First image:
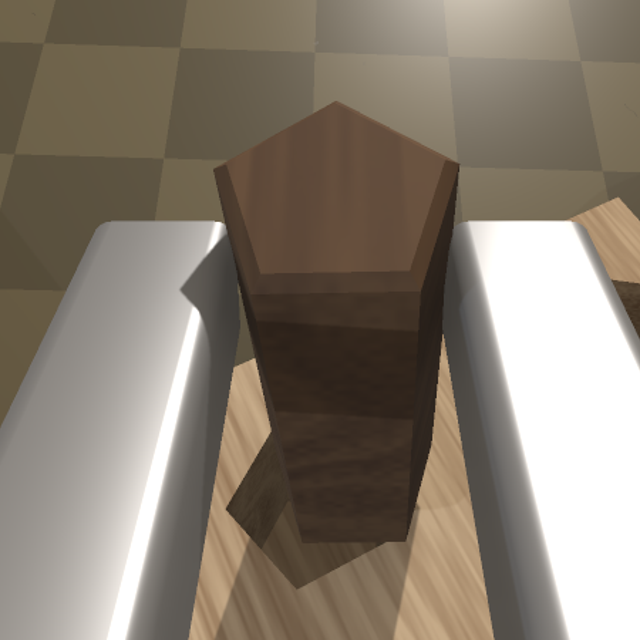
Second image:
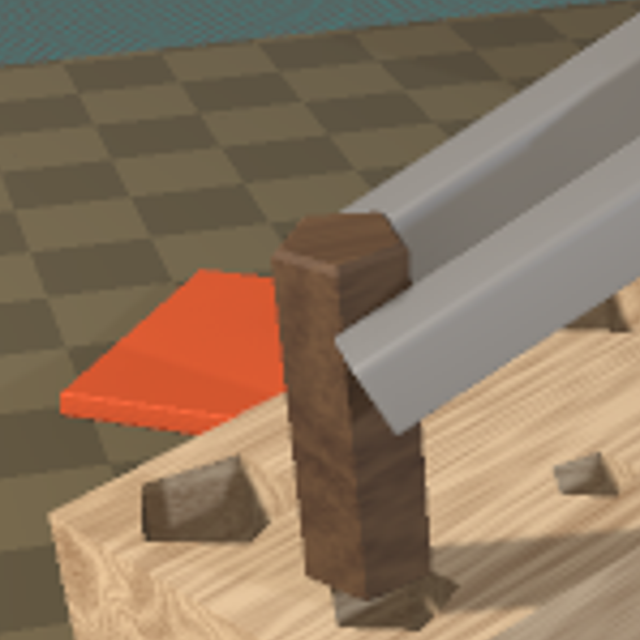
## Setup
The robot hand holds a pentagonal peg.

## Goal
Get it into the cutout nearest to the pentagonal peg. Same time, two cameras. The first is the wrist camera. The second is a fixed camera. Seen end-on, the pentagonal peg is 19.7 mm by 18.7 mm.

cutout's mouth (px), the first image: (314, 495)
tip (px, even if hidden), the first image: (353, 474)
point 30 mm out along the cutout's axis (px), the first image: (306, 383)
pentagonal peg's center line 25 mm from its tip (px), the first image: (347, 384)
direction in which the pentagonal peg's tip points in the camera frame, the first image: [0.03, 0.66, 0.75]
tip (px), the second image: (370, 568)
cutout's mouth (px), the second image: (390, 595)
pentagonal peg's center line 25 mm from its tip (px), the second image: (358, 433)
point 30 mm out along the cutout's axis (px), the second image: (371, 430)
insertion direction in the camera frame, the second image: [0.12, 0.83, 0.55]
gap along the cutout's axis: 2.6 mm
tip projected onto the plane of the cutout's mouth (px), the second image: (372, 582)
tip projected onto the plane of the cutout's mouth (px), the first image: (353, 482)

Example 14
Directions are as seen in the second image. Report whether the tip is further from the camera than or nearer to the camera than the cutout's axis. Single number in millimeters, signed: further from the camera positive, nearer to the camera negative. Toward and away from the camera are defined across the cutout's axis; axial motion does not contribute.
4.5

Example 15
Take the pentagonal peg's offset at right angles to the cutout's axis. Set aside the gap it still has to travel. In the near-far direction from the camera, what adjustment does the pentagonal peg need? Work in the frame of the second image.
Move it nearer the camera.

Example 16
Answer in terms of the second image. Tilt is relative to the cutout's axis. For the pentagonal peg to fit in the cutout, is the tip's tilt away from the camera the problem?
Yes

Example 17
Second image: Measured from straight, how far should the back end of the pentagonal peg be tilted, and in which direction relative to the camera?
2°, away from the camera

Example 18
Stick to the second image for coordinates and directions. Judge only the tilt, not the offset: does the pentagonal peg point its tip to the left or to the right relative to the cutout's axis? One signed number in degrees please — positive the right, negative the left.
-1

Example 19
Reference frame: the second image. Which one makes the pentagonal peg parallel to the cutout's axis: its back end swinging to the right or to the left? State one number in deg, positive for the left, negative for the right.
1

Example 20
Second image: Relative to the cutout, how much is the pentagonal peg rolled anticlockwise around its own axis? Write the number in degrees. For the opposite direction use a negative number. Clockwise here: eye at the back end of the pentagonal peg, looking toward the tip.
-27
